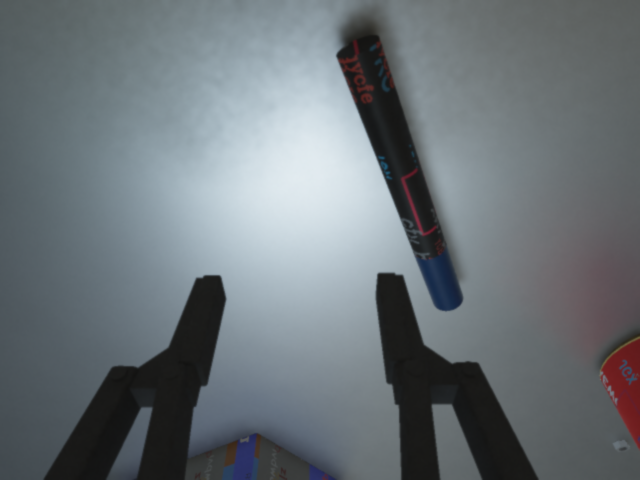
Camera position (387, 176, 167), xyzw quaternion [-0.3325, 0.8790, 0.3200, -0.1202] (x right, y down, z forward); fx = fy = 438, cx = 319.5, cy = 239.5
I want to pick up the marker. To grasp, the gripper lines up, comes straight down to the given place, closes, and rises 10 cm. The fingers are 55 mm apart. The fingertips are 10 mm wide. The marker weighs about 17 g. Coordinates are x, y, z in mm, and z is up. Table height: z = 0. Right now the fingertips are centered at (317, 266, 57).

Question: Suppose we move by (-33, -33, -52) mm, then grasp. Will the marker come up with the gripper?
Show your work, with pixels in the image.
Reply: Open fingertips: (346, 199) and (469, 197)
Their height above the table: 4 mm
Way in: clear.
The fingers overlap it by 12 mm from their tips.
Width at the pads: 21 mm
Once gripped, the pads press on it head-on.
Weight: about 17 g
Center of mass: (412, 200), 2 mm horizontally from the middle of where it's gripped
The pads can hold that.
Answer: Yes

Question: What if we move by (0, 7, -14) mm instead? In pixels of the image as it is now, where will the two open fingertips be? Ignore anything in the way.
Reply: (220, 271) and (359, 268)

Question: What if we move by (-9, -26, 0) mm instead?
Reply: (288, 259) and (449, 256)
